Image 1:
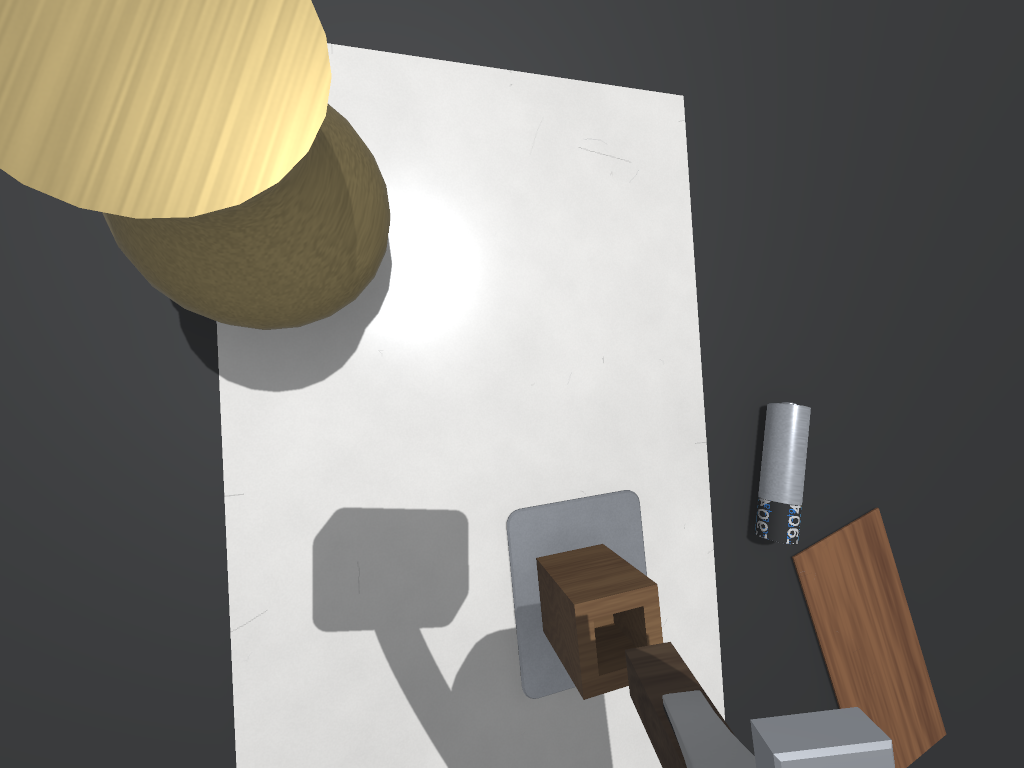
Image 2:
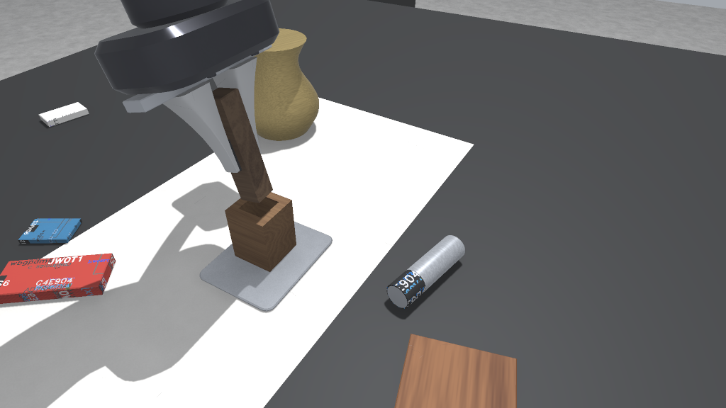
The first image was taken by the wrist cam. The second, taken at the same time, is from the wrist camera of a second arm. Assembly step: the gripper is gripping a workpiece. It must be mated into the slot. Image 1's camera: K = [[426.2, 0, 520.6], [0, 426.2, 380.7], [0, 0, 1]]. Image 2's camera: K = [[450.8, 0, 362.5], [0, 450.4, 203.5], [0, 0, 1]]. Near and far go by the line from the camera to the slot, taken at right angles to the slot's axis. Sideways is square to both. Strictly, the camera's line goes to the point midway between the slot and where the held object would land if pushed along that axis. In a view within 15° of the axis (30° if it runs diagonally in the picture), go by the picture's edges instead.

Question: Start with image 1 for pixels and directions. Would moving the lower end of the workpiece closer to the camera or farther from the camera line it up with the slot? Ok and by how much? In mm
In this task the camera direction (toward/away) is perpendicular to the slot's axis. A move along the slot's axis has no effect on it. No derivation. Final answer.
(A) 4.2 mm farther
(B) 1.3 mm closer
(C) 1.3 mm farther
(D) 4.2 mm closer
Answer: D

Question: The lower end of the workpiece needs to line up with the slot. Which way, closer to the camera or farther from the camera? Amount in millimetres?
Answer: Closer, 4.2 mm

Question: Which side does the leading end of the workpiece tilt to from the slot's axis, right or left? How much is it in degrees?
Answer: Right, 10°

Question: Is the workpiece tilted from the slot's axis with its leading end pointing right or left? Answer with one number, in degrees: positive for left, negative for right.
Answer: -10
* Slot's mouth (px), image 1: x=621, y=640
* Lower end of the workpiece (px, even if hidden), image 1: x=649, y=667
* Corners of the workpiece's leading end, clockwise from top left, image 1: x=626, y=650, x=668, y=642, x=672, y=683, x=631, y=691
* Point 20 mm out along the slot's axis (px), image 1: x=655, y=678
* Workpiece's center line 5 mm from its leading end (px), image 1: x=655, y=678
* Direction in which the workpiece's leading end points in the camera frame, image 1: [-0.09, -0.03, 1.00]
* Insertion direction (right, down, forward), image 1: [-0.26, 0.03, 0.96]
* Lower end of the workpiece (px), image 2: x=257, y=195
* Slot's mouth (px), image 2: x=258, y=205
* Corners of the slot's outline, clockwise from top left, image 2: x=238, y=208, x=256, y=193, x=278, y=202, x=261, y=217
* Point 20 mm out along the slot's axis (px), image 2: x=254, y=180
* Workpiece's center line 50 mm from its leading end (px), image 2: x=231, y=126
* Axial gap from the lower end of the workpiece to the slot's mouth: 11.5 mm
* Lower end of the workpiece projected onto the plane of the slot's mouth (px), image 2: x=259, y=209
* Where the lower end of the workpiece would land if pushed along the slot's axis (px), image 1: x=630, y=646

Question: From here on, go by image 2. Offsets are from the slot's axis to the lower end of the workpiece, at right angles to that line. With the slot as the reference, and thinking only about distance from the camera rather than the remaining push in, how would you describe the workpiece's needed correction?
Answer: Further from the camera

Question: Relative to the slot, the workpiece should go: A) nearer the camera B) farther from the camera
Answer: B
